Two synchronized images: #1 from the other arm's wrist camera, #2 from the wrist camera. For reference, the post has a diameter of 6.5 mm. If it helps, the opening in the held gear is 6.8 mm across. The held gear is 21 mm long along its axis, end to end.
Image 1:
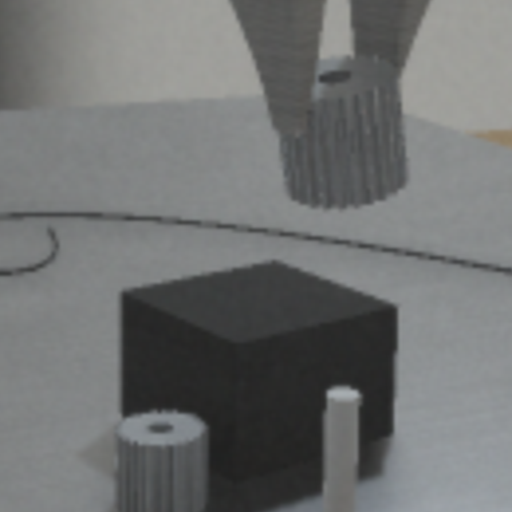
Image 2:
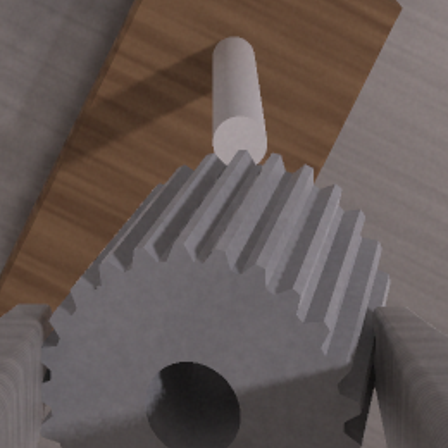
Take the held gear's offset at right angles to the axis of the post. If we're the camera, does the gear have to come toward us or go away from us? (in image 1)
toward us
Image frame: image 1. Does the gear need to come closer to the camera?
Yes.
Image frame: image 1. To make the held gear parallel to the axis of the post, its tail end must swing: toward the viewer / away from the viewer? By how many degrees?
Away, 11 degrees
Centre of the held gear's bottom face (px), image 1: (346, 183)
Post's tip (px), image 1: (343, 393)
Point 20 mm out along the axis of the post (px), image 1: (346, 296)
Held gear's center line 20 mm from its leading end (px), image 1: (335, 83)
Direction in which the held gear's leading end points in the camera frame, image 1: [0.12, 0.88, 0.46]
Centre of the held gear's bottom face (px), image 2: (253, 283)
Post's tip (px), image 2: (240, 143)
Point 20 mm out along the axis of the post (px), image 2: (244, 202)
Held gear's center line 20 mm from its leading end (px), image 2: (196, 401)
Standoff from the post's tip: 41.9 mm
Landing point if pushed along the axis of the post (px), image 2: (241, 136)
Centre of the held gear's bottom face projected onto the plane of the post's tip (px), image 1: (340, 392)
